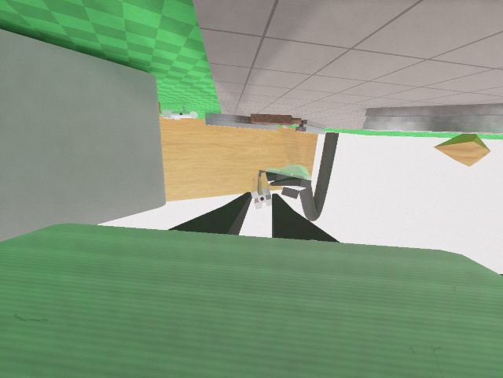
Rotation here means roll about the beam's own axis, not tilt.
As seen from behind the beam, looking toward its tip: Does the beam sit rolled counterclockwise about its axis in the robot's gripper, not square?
Yes
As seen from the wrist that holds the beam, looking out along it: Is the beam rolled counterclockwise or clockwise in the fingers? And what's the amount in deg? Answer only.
18 degrees counterclockwise
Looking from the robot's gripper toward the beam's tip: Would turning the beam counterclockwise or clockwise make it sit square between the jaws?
Clockwise
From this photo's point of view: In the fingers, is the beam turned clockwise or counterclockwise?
Counterclockwise
